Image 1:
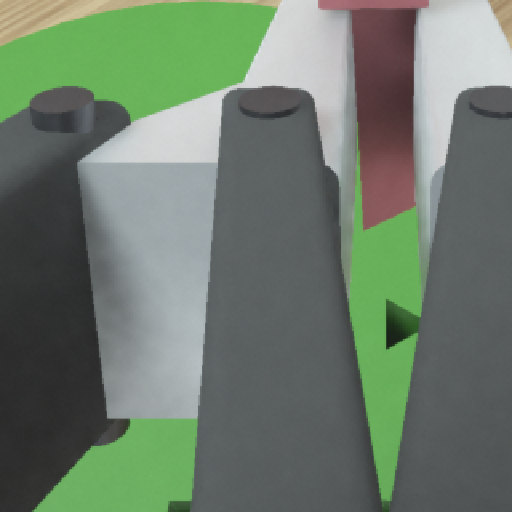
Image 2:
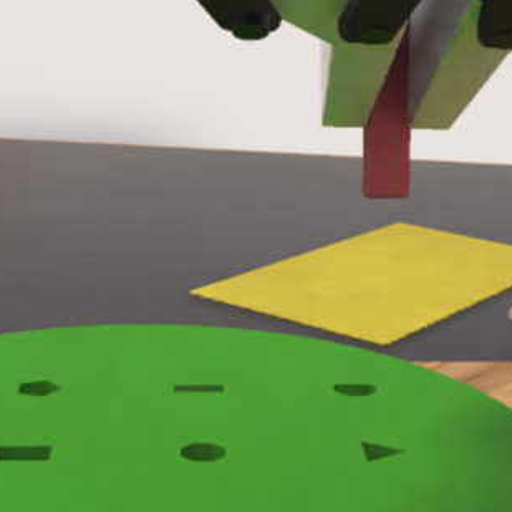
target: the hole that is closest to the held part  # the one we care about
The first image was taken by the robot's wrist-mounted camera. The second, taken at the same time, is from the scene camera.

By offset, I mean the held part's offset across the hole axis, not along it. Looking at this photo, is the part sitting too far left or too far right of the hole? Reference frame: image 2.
It's sitting too far left.

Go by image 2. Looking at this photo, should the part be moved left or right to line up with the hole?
It should be moved right.

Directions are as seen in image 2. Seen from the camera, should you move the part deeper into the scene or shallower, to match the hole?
Deeper

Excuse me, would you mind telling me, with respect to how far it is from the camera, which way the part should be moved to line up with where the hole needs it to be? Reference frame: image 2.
Farther from the camera

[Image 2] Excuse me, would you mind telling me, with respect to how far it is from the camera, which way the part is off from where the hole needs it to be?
Too near the camera

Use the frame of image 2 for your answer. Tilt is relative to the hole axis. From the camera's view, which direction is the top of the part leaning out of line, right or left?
Left

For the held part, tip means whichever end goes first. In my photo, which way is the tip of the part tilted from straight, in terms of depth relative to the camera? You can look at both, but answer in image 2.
Toward the camera

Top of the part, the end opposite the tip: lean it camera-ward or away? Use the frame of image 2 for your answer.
Camera-ward
